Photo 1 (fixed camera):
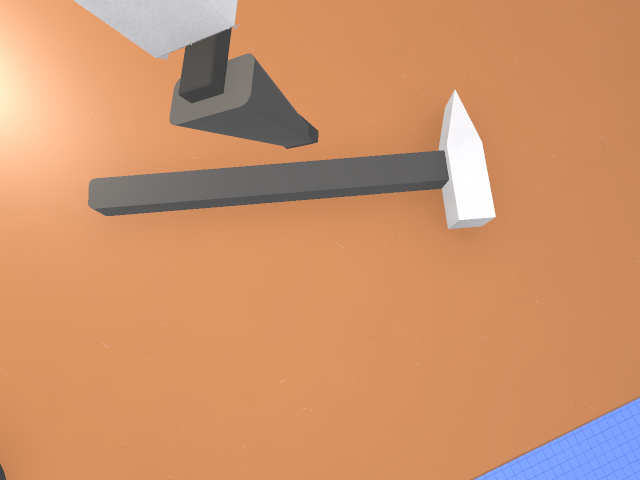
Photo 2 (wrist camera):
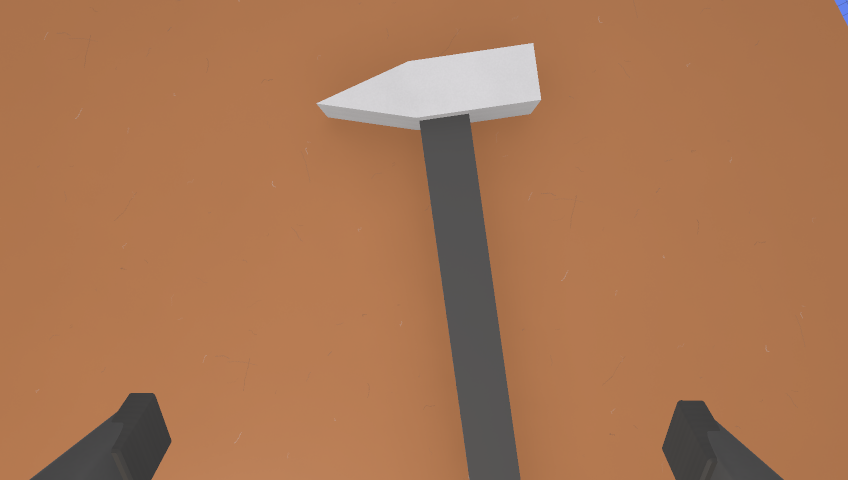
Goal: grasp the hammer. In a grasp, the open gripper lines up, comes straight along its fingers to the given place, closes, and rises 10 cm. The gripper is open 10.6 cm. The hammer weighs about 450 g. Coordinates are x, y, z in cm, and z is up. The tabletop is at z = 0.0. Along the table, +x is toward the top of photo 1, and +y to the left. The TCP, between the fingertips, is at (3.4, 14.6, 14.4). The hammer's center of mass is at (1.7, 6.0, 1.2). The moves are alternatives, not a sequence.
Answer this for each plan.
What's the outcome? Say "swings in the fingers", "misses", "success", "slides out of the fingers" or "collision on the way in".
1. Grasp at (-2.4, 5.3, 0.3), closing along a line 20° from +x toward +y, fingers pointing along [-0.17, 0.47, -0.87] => collision on the way in
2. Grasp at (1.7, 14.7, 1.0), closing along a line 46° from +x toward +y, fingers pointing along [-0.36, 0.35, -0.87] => swings in the fingers
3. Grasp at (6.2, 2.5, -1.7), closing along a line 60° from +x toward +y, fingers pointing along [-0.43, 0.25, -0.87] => collision on the way in
